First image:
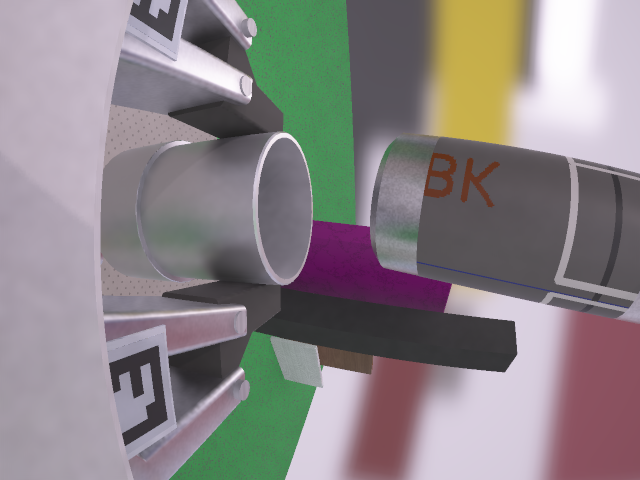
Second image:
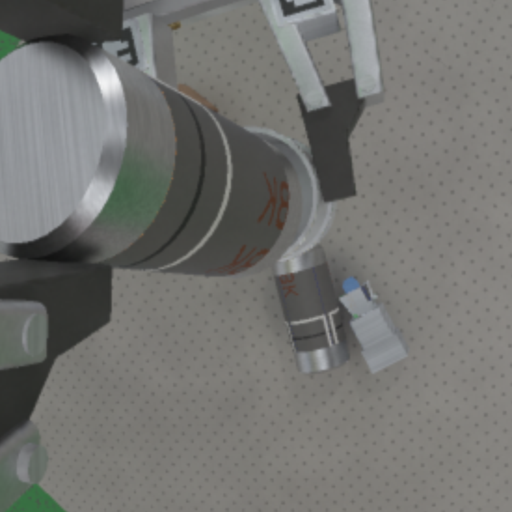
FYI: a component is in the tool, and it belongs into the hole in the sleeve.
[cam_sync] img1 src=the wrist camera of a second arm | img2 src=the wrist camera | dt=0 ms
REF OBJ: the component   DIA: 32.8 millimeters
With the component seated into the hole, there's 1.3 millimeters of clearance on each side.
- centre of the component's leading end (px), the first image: [391, 199]
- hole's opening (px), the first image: [289, 208]
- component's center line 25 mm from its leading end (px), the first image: [494, 217]
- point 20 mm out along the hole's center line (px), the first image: [369, 207]
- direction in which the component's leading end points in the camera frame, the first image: [-0.87, -0.19, 0.45]
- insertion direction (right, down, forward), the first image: [-0.96, -0.01, 0.29]
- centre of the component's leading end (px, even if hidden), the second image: [238, 207]
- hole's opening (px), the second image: [248, 196]
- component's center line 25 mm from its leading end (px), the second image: [186, 190]
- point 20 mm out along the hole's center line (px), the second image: [231, 195]
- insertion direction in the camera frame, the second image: [0.31, 0.00, 0.95]
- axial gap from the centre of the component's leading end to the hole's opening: 25 mm
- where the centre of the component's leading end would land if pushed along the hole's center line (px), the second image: [258, 207]
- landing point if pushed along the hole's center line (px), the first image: [294, 201]
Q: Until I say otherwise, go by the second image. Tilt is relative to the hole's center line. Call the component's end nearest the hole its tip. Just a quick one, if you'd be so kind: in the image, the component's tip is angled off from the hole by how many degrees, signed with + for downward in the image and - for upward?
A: +8°
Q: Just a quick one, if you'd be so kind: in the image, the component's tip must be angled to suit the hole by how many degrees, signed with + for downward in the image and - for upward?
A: -8°
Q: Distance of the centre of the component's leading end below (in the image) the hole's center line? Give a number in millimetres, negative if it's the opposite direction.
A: 3
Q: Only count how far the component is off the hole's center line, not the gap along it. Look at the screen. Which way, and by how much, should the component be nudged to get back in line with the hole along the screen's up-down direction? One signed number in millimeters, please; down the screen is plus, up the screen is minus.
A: -3 mm
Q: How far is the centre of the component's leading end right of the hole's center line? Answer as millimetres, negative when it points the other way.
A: 3
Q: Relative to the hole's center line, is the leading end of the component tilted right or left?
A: right
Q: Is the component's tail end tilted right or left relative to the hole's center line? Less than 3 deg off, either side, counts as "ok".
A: left
